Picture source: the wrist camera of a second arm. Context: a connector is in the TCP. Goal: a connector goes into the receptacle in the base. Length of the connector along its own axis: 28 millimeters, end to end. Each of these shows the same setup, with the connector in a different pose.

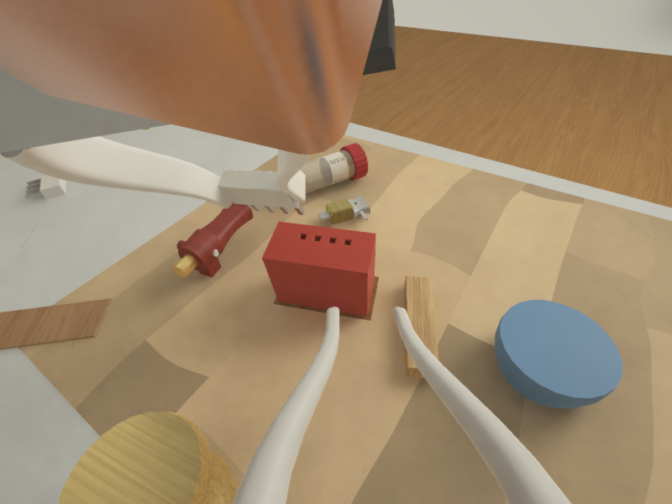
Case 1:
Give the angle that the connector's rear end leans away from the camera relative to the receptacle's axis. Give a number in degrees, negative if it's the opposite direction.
-13
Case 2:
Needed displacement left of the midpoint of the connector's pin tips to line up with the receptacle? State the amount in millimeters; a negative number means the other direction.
-19.3
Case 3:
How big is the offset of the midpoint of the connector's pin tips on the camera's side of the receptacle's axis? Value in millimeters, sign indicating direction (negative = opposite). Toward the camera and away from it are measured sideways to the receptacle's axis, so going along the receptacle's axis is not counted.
-9.5
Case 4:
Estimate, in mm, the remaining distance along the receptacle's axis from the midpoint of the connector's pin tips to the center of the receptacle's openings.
16.4 mm

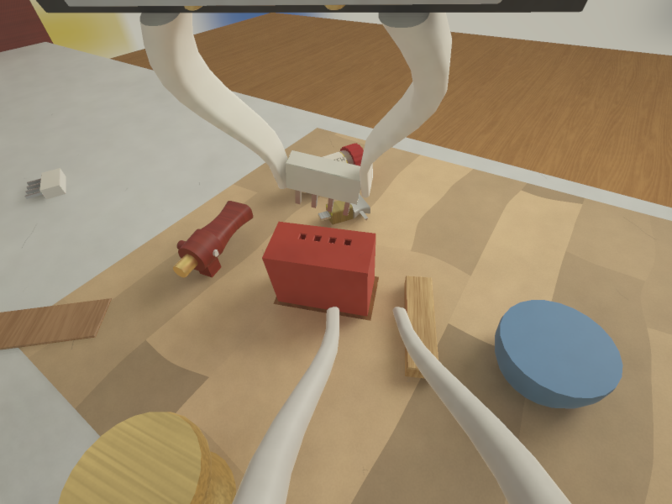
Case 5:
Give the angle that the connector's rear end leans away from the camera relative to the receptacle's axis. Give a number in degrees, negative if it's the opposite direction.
-7
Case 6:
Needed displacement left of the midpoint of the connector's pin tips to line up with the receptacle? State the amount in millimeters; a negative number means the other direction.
+0.8
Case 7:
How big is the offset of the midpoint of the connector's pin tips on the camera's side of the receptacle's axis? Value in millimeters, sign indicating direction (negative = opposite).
-6.4
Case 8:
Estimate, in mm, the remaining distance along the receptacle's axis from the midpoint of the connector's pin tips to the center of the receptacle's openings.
16.1 mm

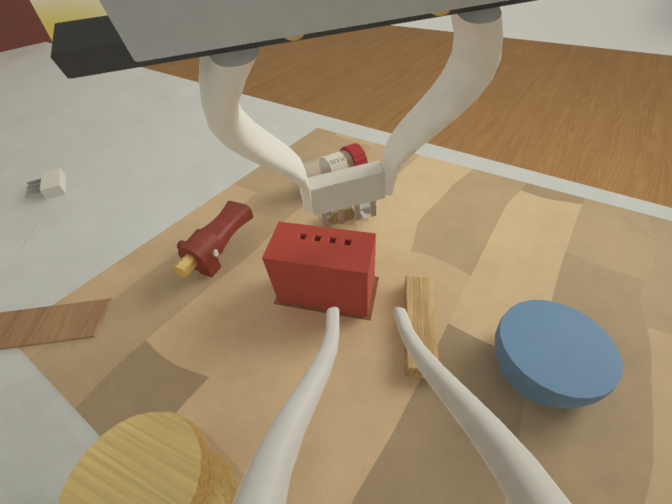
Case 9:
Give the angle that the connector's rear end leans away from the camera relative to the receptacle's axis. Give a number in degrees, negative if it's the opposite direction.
+1
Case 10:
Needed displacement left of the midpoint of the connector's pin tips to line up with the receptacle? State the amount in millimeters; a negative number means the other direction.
+13.4
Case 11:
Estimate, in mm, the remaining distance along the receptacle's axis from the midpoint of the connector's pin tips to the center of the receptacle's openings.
11.9 mm

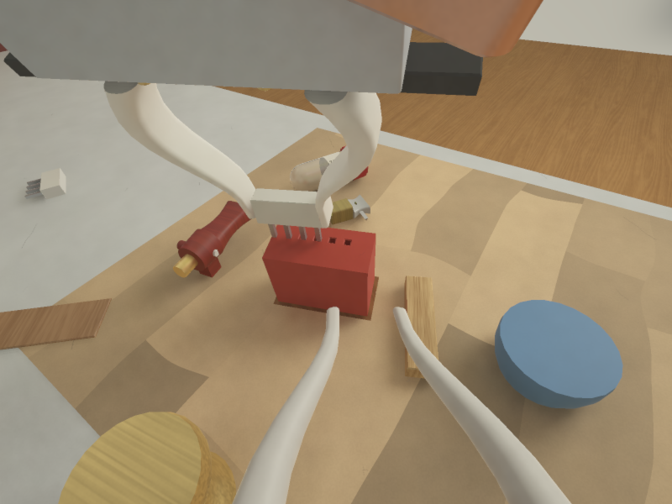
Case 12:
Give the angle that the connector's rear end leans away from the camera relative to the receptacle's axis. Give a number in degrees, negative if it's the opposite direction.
+3
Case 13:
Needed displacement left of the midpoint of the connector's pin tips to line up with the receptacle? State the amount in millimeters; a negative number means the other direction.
-14.0
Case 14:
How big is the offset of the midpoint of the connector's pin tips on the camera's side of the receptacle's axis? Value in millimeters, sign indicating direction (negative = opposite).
-3.6
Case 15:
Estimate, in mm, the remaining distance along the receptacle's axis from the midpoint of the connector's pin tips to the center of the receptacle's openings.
1.0 mm

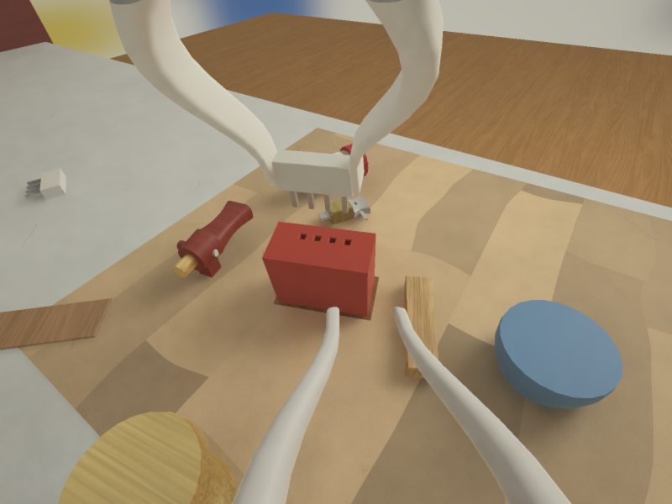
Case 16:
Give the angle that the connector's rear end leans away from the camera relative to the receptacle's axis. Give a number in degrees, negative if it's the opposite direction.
0
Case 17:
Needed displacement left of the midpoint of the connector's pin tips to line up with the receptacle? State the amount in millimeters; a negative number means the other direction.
0.0
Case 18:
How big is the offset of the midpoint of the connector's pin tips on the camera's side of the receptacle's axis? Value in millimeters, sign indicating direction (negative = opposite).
0.0
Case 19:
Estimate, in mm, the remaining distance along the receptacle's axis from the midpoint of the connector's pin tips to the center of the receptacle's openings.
21.9 mm

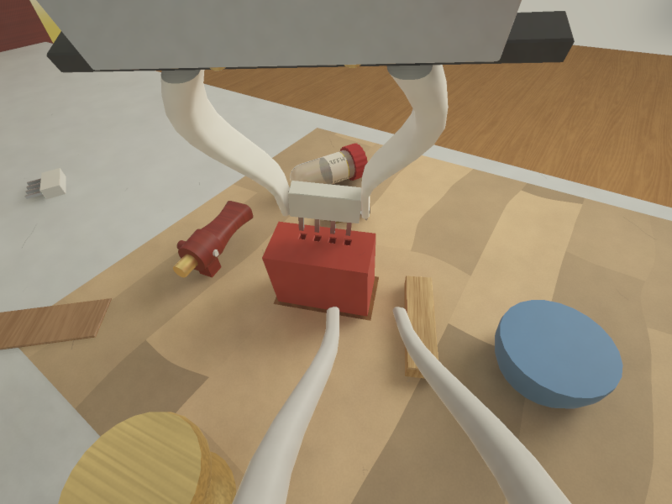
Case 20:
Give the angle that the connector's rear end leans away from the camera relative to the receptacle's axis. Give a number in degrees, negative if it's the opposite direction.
-1
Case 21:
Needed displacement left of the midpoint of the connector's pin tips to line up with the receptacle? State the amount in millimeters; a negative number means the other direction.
+0.6
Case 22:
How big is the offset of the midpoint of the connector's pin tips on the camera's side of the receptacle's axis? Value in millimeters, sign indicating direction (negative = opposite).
-2.0
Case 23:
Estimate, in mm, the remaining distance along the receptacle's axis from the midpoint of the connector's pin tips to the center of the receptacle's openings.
3.6 mm

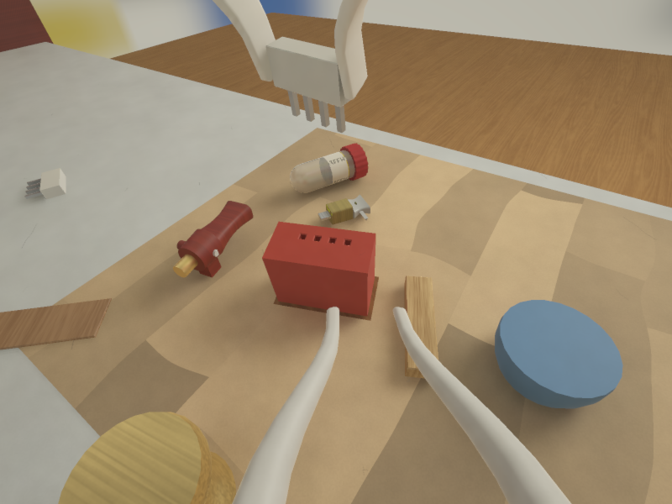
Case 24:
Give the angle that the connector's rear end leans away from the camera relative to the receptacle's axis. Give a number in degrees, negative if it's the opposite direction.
-1
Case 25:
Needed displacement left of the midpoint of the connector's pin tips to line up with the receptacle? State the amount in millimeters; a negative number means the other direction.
+3.8
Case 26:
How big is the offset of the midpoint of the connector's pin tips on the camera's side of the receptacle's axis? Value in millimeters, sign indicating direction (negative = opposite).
-11.4
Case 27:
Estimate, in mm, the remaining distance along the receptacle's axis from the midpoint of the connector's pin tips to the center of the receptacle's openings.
58.4 mm

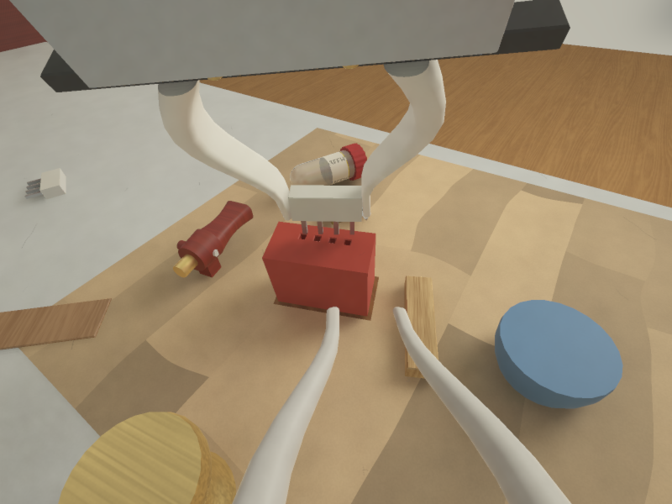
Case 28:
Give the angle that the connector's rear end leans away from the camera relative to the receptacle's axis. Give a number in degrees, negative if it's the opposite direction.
-1
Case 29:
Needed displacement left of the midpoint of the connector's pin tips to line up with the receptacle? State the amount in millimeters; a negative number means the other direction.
+2.5
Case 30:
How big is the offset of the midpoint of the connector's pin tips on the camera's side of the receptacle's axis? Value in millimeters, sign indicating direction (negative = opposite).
-1.2
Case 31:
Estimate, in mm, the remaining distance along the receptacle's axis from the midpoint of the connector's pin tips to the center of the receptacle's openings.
3.2 mm
